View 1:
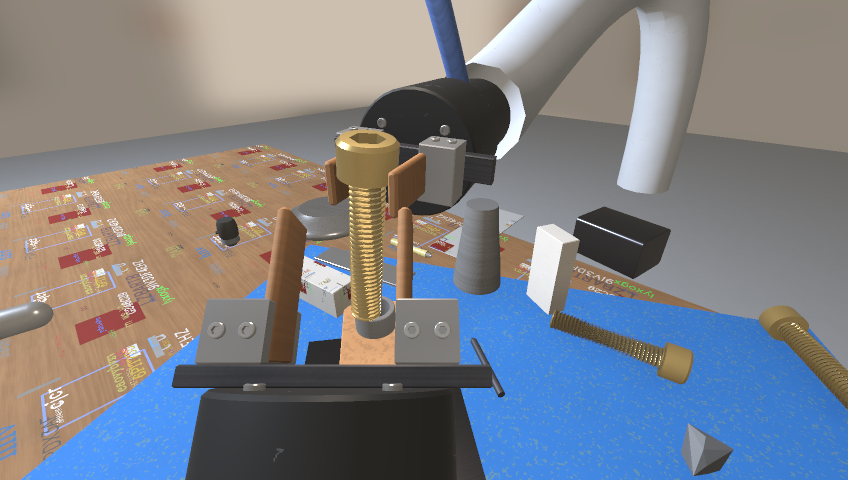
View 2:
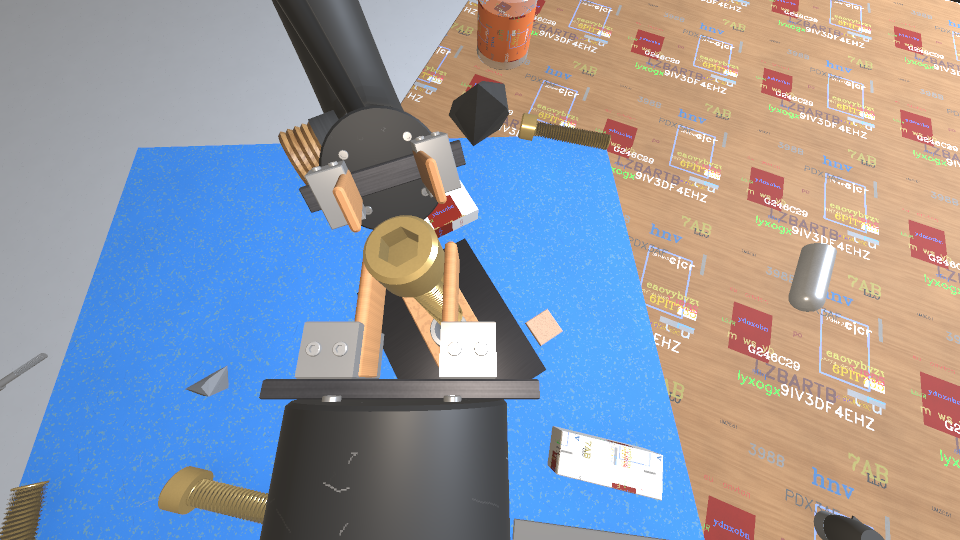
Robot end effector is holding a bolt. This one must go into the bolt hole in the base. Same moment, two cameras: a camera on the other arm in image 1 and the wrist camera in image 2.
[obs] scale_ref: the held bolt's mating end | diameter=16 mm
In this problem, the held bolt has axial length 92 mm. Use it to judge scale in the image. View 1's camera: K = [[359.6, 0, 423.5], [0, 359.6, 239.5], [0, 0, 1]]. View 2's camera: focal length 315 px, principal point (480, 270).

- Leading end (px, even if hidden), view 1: (366, 311)
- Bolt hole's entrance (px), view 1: (374, 307)
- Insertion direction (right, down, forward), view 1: [0.01, 0.88, 0.48]
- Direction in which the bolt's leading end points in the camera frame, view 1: [-0.09, 0.83, 0.55]
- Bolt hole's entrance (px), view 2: (449, 328)
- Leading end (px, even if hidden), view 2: (449, 315)
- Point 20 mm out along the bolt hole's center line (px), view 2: (447, 322)
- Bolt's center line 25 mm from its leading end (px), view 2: (441, 303)
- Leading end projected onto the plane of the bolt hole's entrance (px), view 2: (450, 316)
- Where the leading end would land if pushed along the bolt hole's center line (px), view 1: (366, 315)

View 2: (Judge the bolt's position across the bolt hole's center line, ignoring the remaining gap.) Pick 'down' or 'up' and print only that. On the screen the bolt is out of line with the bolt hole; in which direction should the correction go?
down

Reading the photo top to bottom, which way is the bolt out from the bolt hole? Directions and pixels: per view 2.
Toward the top

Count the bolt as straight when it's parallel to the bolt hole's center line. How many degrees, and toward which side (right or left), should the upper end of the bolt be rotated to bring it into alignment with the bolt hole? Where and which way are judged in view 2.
7° to the right

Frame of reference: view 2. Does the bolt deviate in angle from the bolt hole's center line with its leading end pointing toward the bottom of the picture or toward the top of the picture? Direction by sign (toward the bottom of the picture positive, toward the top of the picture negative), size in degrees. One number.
2

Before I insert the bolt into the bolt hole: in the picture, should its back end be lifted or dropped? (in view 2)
Dropped
